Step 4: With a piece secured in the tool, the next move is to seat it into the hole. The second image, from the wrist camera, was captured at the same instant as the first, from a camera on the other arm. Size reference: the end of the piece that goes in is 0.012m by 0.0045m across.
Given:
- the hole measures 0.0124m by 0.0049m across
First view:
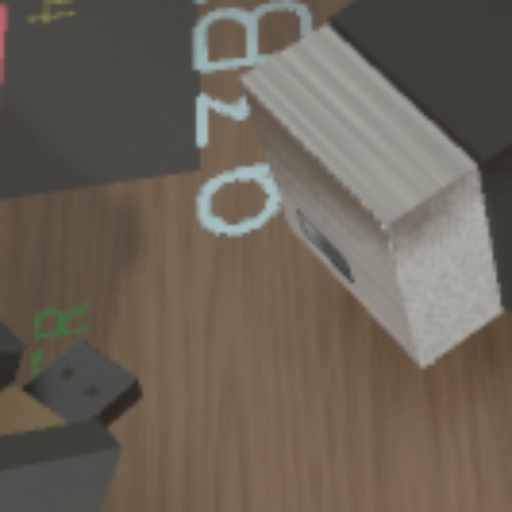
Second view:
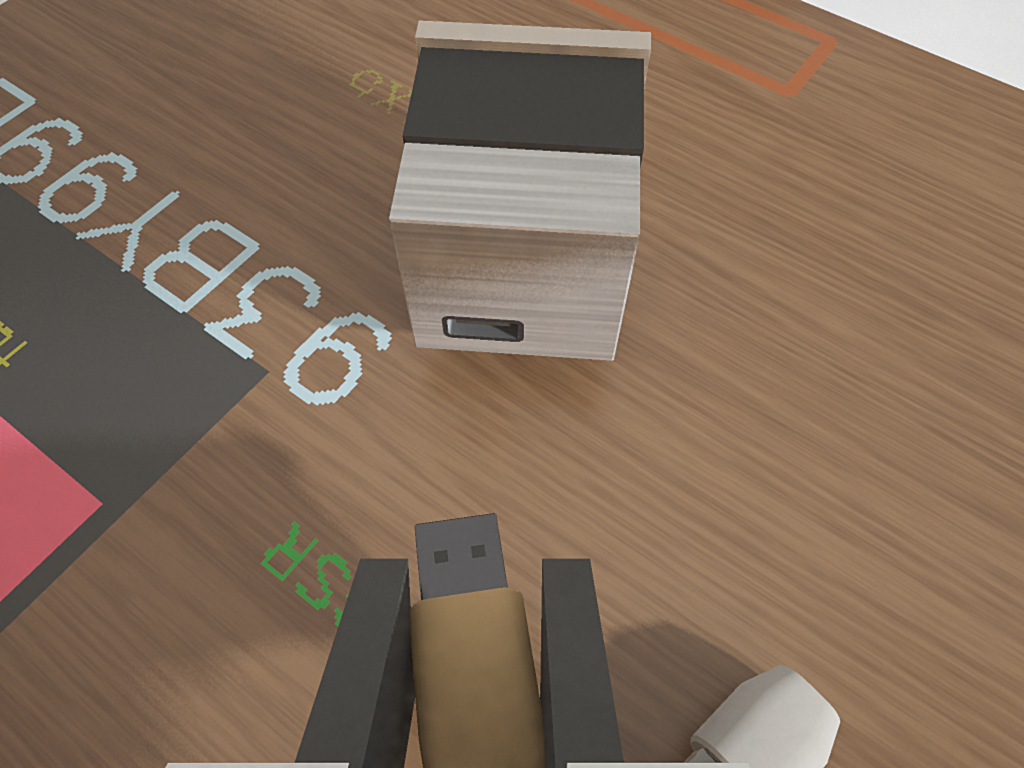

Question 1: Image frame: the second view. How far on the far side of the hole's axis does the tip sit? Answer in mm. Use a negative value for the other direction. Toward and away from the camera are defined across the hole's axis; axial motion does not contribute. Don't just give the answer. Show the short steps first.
The second view: tip at (456, 524), hole at (483, 329)
The first view: tip at (112, 367), hole at (325, 246)
Let g be the gap along the axis, d the offset away from the second view's camera, and s the offset to the right in the second view
s ≈ -0.5 mm
In the second view it looks 29.0 mm out along the axis: 0.83 g + 0.55 d = 29.0
In the first view it looks -2.4 mm across the axis (down is positive): 0.53 d + 0.85 s = -2.4
Solving: g = 37.4 mm, d = -3.7 mm
Answer: -3.7

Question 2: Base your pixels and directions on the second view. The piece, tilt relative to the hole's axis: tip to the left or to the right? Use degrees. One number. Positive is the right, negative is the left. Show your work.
Tip at (456, 524)
30 mm back along its center line: (482, 740)
If it were straight, that would be at (428, 746)
The difference has a component of 52.1 px to the right
At about 7.87 px/mm, that's 52.1 / 7.87 = 6.6 mm
Its tail end leans asin(6.6 / 30) = 13° that way, so its tip points to the left
Answer: -13

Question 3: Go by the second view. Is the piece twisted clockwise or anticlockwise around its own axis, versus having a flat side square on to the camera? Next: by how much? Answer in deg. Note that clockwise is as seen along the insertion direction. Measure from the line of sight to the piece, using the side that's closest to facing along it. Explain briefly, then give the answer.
Across its tip, its midline runs from (415, 530) to (496, 518)
Square to the camera, that would run from (415, 530) to (496, 518)
So it's rolled about 0°
Answer: 0°

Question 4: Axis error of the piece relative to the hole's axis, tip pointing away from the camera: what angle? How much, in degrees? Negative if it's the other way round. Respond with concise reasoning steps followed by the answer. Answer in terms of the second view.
If it were straight, the piece would be seen about 71° from end-on
It's seen about 64° from end-on
Its tail end leans 71 - 64 = 7° nearer to the camera, so its tip points further from the camera
Answer: 7

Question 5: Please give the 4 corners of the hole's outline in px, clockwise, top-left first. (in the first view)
(299, 213), (344, 260), (350, 279), (306, 232)

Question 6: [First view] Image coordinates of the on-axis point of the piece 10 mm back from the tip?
(61, 411)

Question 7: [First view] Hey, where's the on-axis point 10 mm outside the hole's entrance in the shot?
(272, 281)

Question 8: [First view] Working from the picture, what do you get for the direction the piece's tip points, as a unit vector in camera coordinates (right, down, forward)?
[0.60, -0.64, 0.48]

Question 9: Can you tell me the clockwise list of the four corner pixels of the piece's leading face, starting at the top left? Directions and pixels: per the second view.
(413, 523), (496, 511), (496, 525), (417, 536)

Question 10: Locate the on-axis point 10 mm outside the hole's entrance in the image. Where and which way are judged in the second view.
(477, 378)

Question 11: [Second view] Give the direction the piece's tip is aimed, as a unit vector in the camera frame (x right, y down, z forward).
[-0.15, -0.80, 0.58]

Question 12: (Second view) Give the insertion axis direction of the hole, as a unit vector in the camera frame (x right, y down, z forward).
[0.08, -0.86, 0.50]

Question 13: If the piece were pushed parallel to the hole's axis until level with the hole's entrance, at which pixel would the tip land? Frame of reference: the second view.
(481, 316)

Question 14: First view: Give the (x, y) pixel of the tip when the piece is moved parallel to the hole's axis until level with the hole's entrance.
(319, 231)
